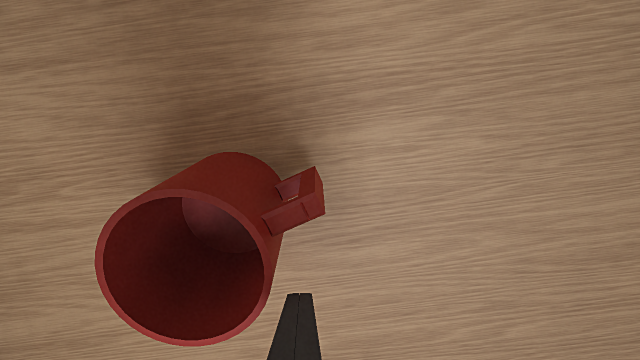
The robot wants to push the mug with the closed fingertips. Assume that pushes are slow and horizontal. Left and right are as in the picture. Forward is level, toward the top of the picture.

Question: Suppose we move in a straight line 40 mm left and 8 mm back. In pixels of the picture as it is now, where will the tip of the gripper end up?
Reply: (220, 310)

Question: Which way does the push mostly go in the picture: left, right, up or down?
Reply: left

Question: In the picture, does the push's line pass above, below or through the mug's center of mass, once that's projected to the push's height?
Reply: Below it

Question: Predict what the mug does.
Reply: It slides, and turns clockwise by about 30° (seen from above).
